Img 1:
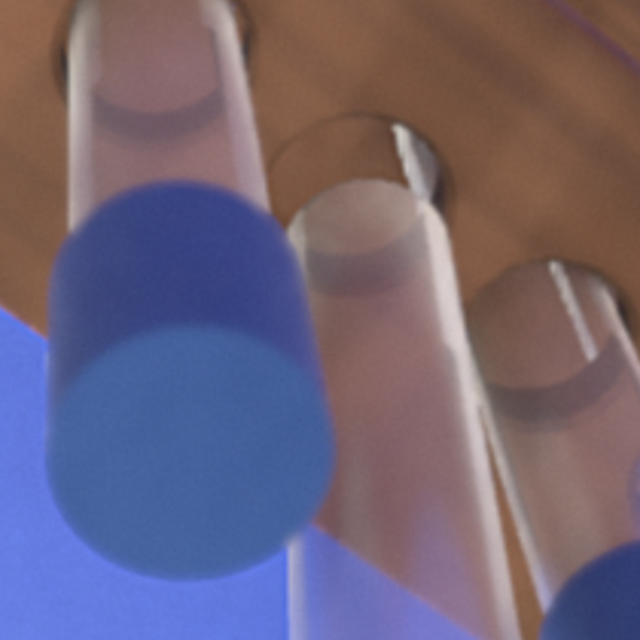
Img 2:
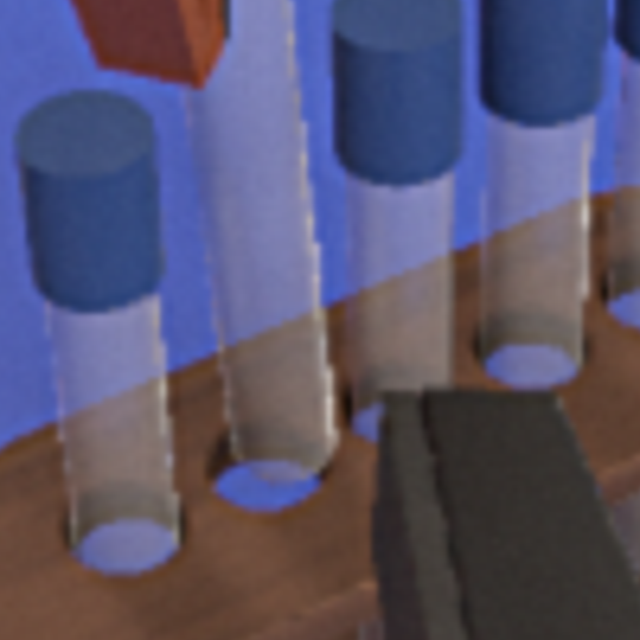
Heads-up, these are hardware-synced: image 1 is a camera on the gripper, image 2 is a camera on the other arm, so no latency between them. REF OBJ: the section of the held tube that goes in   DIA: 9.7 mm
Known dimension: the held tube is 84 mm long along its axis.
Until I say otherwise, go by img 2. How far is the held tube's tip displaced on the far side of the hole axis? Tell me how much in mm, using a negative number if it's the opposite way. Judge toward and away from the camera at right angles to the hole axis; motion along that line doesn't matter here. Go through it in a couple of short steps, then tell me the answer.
Img 2: tip at (284, 447), hole at (265, 463)
Img 1: tip at (366, 250), hole at (356, 206)
Let g be the gap along the axis, d the offset away from img 2's camera, and s the offset to the right in img 2
s ≈ 1.8 mm
In img 2 it looks 1.4 mm out along the axis: 0.71 g + 0.71 d = 1.4
In img 1 it looks -0.1 mm across the axis (right is positive): 0.99 d + 0.13 s = -0.1
Solving: g = 2.3 mm, d = -0.3 mm
So: -0.3

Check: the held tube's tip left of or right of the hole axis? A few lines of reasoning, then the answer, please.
Tip at (284, 447), hole at (265, 463)
Gap along the axis ≈ 2.3 mm
Pushed straight in, it lands at (285, 464)
Its miss has a component of 19.5 px right
Scale that way ≈ 10.59 px/mm
Offset = 19.5 / 10.59 = 1.8 mm
So: right

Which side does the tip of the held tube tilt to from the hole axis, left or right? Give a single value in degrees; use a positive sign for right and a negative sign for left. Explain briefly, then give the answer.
Tip at (284, 447)
50 mm back along its center line: (234, 38)
If it were straight, that would be at (263, 16)
The difference has a component of 30.6 px left
At about 12.2 px/mm, that's 30.6 / 12.2 = 2.5 mm
Its rear end leans asin(2.5 / 50) = 3° that way, so its tip points right
So: 3

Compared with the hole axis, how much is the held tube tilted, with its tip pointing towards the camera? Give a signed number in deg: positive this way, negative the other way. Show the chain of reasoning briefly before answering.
Tip at (284, 447)
50 mm back along its center line: (234, 38)
If it were straight, that would be at (263, 16)
The difference has a component of 19.7 px towards the camera
At about 7.23 px/mm, that's 19.7 / 7.23 = 2.7 mm
Its rear end leans asin(2.7 / 50) = 3° that way, so its tip points away from the camera
So: -3
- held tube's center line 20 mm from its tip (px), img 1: (381, 404)
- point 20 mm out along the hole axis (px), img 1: (396, 361)
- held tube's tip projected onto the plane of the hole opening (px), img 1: (362, 234)

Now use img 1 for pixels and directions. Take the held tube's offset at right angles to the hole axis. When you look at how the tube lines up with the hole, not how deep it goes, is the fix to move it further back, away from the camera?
No

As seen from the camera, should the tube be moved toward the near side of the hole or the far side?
near
